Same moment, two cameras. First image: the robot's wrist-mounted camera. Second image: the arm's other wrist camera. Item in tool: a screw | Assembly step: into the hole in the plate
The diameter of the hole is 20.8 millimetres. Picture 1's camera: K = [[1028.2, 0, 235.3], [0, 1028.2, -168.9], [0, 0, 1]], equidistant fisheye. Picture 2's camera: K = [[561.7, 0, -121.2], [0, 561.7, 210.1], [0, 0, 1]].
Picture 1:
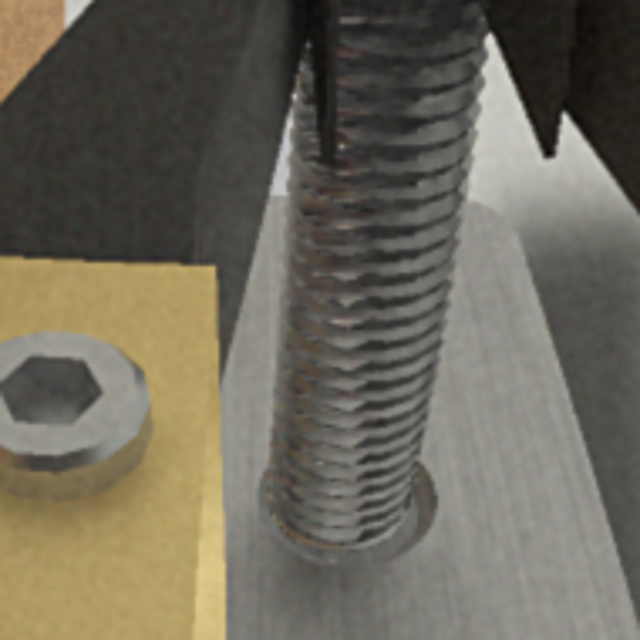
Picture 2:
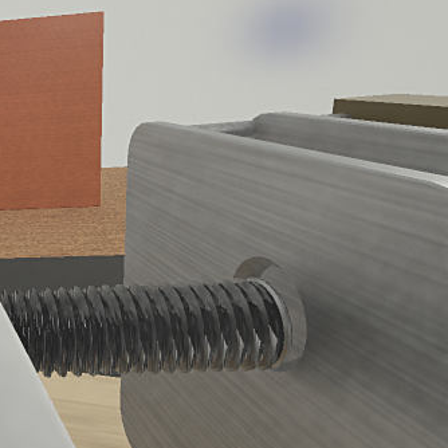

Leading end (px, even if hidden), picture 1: [337, 501]
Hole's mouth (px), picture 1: [348, 496]
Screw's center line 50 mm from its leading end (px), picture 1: [374, 215]
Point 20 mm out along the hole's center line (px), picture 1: [363, 406]
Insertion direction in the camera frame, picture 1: [-0.03, 0.96, 0.29]
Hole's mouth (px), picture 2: [264, 313]
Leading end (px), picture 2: [265, 322]
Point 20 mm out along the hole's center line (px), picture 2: [172, 319]
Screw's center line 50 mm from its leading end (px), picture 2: [30, 333]
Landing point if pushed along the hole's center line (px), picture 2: [268, 322]
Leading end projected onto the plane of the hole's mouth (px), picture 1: [337, 504]

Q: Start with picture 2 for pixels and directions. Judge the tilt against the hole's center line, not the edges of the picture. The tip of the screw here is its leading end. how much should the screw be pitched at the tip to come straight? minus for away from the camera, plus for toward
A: -3°

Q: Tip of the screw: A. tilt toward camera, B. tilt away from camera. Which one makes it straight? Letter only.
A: B

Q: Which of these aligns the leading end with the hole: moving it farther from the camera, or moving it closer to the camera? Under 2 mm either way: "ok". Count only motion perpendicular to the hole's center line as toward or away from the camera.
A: ok

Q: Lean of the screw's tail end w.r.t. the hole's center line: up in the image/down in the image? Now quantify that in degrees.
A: Up, 1°

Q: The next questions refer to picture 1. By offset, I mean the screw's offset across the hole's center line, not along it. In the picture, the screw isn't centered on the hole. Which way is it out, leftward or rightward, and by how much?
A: Leftward, 1 mm

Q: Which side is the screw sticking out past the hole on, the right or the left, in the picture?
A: left

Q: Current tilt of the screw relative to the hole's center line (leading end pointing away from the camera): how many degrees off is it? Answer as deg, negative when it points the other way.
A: -3

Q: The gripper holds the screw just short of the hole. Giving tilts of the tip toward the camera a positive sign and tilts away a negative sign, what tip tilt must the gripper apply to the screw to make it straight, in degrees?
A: -3°
